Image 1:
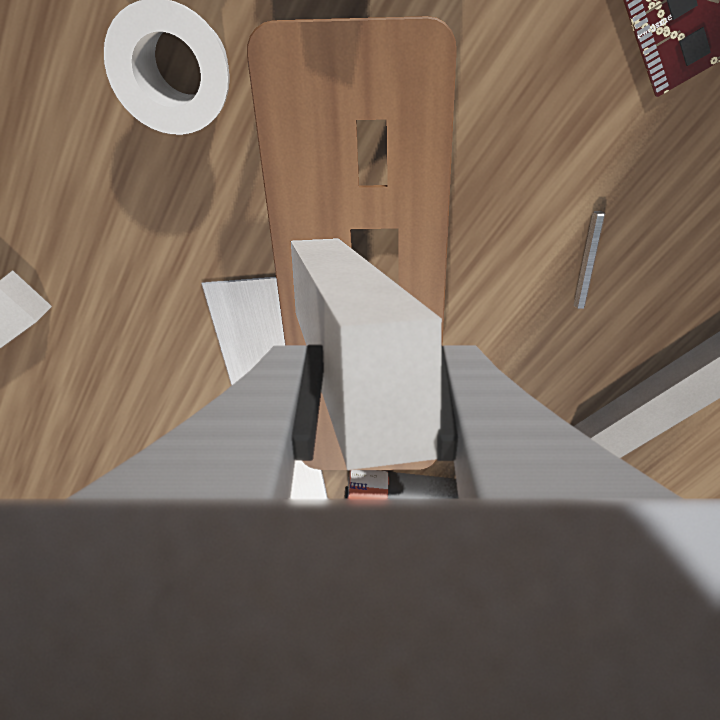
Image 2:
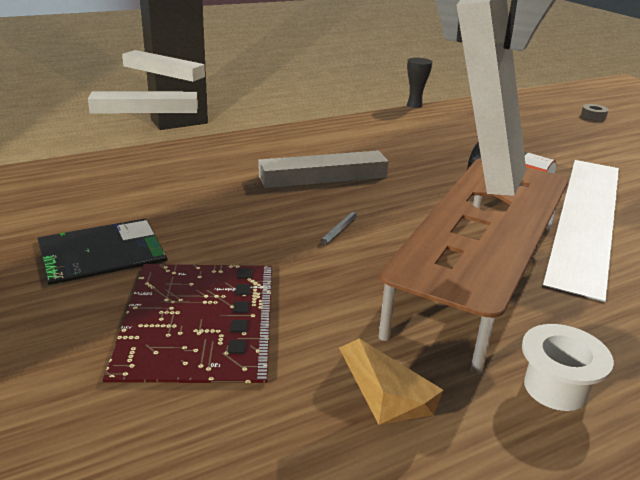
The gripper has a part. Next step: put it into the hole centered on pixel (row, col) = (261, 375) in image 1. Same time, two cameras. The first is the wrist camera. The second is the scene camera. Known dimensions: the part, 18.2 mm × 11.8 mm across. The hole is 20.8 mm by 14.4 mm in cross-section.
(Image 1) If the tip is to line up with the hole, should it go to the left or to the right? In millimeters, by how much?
15.4 mm right

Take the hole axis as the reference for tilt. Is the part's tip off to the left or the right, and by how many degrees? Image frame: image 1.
The left, 10.3°

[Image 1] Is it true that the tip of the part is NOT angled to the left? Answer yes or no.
no

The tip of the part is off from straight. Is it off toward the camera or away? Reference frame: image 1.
away

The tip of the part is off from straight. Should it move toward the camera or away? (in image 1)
toward

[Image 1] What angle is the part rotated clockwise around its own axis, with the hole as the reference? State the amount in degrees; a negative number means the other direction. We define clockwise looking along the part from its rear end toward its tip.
1.4

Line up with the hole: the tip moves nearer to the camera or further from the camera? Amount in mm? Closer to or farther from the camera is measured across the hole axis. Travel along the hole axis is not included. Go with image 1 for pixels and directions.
8.0 mm further

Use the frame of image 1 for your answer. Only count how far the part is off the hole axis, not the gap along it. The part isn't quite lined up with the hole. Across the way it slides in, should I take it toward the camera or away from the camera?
away
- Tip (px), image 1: [316, 276]
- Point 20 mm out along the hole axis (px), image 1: [373, 291]
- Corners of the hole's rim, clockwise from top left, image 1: [350, 229], [398, 228], [398, 291], [353, 291]
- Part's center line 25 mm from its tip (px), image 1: [329, 296]
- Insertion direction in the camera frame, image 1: [0.02, -0.56, 0.83]
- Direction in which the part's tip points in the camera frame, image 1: [-0.20, -0.31, 0.93]
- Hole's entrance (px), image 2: [470, 227]
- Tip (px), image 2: [506, 182]
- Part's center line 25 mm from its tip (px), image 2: [500, 132]
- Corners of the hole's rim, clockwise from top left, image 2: [463, 214], [491, 222], [479, 240], [449, 232]
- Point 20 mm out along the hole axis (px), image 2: [478, 189]
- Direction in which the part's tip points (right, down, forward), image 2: [0.28, 0.76, 0.59]
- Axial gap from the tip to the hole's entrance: 31.6 mm
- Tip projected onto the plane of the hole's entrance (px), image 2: [493, 244]
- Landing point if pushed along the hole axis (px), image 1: [327, 229]
